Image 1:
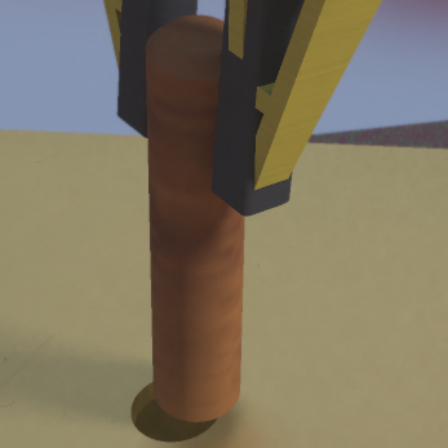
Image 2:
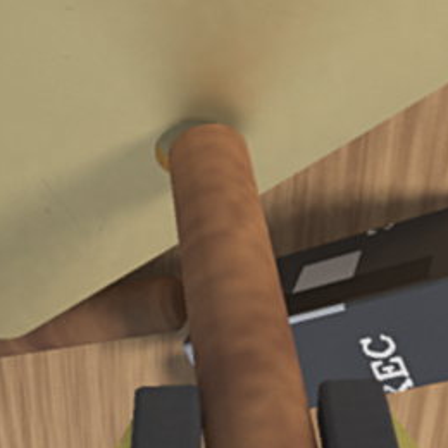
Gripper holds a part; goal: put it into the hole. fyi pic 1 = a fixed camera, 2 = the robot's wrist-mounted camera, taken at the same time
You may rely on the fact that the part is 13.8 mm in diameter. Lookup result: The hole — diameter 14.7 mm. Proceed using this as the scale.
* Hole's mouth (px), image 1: (176, 407)
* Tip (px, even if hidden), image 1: (196, 396)
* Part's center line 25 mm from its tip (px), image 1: (196, 284)
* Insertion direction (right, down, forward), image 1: [0.11, 0.82, 0.56]
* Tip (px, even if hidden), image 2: (206, 147)
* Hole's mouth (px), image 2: (196, 152)
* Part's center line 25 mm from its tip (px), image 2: (226, 255)
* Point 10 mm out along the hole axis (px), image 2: (195, 194)
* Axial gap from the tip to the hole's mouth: 1.9 mm
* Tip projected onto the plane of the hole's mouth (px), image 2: (206, 140)
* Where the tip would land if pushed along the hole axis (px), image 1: (198, 404)
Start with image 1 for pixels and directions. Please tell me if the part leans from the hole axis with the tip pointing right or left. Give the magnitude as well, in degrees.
6 degrees left
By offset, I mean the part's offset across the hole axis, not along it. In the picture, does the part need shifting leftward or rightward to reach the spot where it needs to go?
It needs shifting leftward.
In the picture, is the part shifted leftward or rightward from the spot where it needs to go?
It's shifted rightward.
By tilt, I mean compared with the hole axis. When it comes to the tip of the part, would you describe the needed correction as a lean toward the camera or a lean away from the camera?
Toward
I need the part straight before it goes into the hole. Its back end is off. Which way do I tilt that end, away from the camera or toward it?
Away from the camera.
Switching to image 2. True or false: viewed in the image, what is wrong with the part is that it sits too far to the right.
True
